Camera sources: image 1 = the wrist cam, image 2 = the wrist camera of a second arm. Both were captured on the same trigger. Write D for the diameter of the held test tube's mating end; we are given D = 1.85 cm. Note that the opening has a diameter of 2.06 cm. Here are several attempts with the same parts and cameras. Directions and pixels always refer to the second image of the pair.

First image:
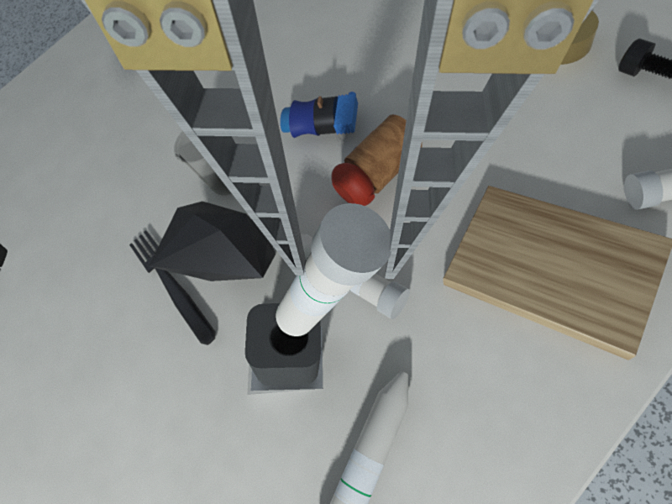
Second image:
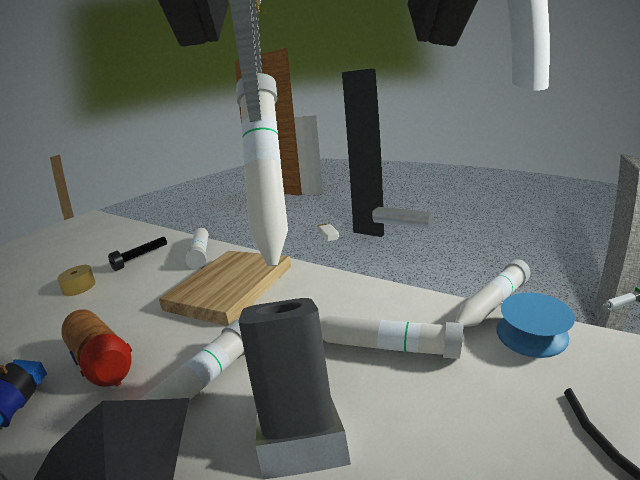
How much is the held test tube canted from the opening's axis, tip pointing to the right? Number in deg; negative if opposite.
-2.1
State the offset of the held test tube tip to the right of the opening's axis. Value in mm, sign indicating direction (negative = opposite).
0.2
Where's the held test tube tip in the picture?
[272, 265]
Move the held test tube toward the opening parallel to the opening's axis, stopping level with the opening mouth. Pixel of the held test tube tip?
[279, 307]

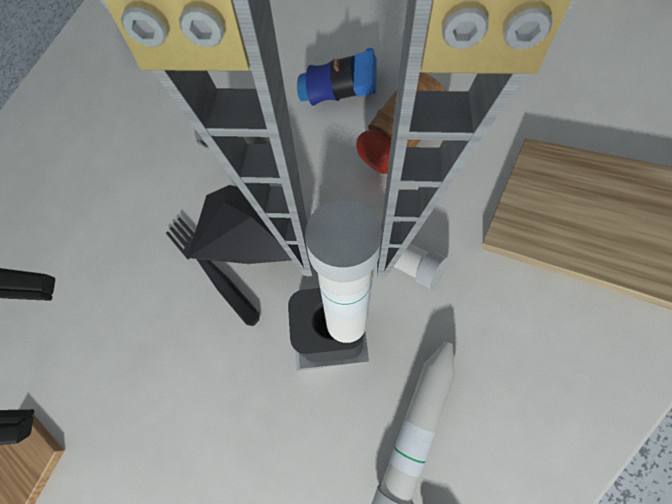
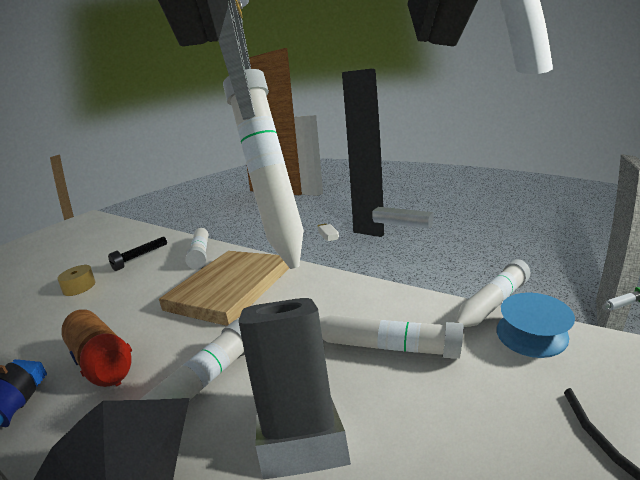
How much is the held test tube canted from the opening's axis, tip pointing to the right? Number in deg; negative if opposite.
7.7
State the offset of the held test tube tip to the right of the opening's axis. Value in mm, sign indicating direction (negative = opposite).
10.5
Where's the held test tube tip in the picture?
[294, 267]
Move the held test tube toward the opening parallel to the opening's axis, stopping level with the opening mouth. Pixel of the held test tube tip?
[299, 301]

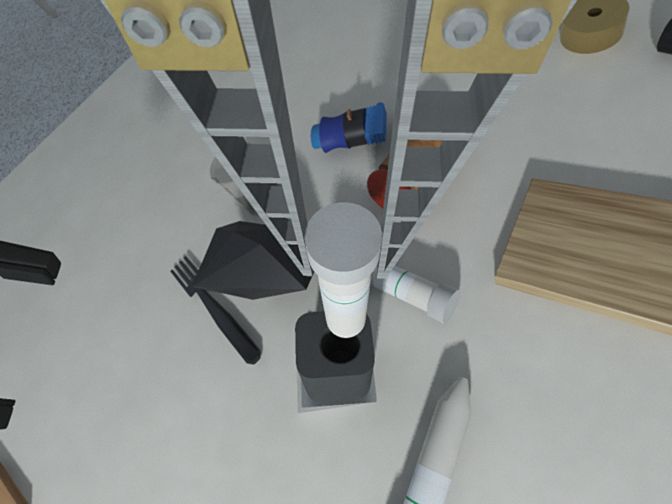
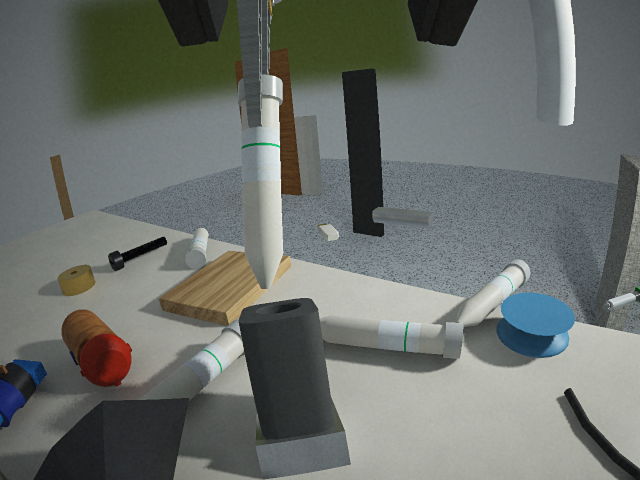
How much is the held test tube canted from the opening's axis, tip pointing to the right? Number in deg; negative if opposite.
-5.8
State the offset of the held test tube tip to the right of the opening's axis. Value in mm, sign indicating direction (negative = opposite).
-4.7
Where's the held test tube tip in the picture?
[265, 288]
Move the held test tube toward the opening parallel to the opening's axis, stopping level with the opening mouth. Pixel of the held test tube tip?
[268, 307]

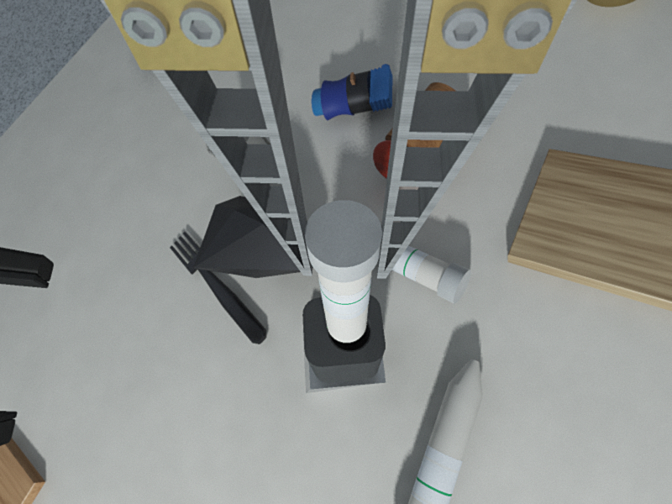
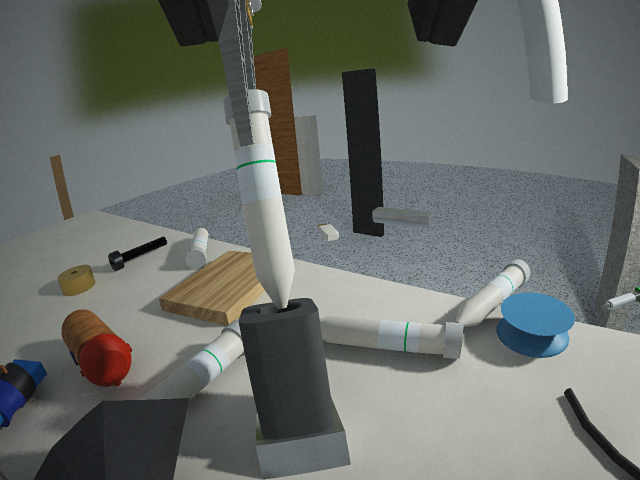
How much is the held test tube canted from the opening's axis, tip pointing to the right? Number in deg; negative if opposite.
2.3
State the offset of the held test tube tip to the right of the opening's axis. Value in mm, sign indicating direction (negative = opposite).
1.5
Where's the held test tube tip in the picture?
[282, 307]
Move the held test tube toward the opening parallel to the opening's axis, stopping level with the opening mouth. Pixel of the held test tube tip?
[282, 308]
